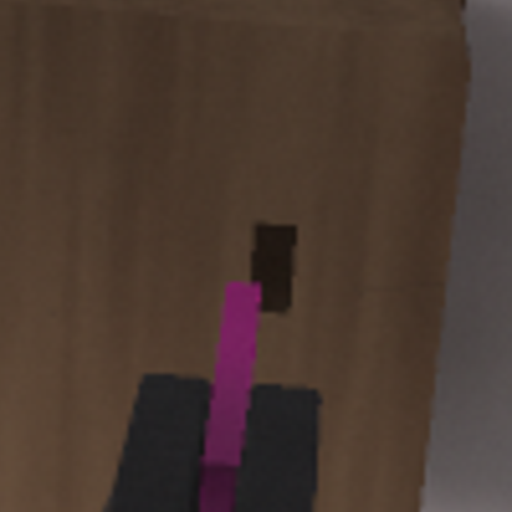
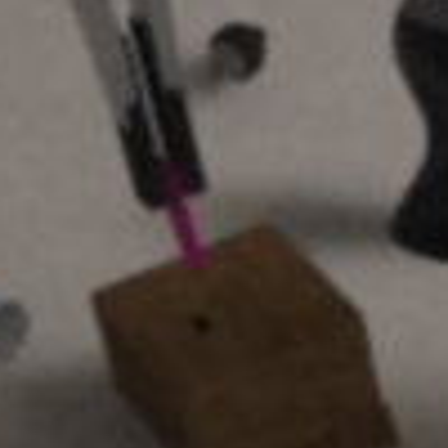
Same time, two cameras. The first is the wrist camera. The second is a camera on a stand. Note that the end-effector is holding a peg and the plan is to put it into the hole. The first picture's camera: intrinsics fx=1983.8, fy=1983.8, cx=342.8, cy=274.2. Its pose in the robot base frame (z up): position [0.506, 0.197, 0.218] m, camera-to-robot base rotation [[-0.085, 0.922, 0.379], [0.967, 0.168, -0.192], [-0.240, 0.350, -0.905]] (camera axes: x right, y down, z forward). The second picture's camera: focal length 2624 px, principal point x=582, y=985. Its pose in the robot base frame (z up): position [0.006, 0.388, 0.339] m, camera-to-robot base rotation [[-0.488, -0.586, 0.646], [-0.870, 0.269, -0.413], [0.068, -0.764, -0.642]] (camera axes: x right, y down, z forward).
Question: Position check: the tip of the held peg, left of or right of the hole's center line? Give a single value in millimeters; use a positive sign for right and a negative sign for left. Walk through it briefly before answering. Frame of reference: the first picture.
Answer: Tip at x=241, y=319, hole at x=272, y=269
Gap along the axis ≈ 17.7 mm
Pushed straight in, it lands at x=251, y=252
Its miss has a component of 22.5 px left
Scale that way ≈ 9.54 px/mm
Offset = 22.5 / 9.54 = 2.4 mm
=> -2.4
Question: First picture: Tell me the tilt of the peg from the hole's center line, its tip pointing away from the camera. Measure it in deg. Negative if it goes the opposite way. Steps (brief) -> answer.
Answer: If it were straight, the peg would be seen about 24° from end-on
It's seen about 37° from end-on
Its back end leans 37 - 24 = 13° away from the camera, so its tip points towards the camera
=> -13
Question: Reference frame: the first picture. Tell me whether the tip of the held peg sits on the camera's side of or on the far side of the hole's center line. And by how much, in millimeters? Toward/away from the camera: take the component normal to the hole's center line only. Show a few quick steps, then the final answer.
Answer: The first picture: tip at x=241, y=319, hole at x=272, y=269
The second picture: tip at x=195, y=262, hole at x=200, y=323
Let g be the gap along the axis, d the offset away from the first picture's camera, and s the offset to the right in the first picture
s ≈ -2.4 mm
In the first picture it looks 5.3 mm out along the axis: 0.38 g + 0.93 d + 0.01 s = 5.3
In the second picture it looks 14.7 mm out along the axis: 0.86 g + 0.5 d - 0.11 s = 14.7
Solving: g = 17.7 mm, d = -1.5 mm
=> 1.5 mm to the camera's side
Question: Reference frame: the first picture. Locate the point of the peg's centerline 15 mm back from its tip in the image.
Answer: x=229, y=419
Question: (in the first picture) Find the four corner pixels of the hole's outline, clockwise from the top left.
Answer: x=254, y=222, x=297, y=226, x=290, y=314, x=247, y=311
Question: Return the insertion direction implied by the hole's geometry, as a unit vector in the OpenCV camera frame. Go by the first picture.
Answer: [0.02, -0.38, 0.93]
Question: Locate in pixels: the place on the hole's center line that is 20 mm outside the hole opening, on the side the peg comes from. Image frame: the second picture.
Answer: x=182, y=254
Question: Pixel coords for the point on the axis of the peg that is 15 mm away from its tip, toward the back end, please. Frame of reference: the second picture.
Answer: x=175, y=204
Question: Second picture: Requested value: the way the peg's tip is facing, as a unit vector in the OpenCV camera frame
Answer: [0.24, 0.80, 0.55]
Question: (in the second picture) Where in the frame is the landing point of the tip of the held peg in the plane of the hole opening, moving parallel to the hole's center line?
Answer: x=211, y=323
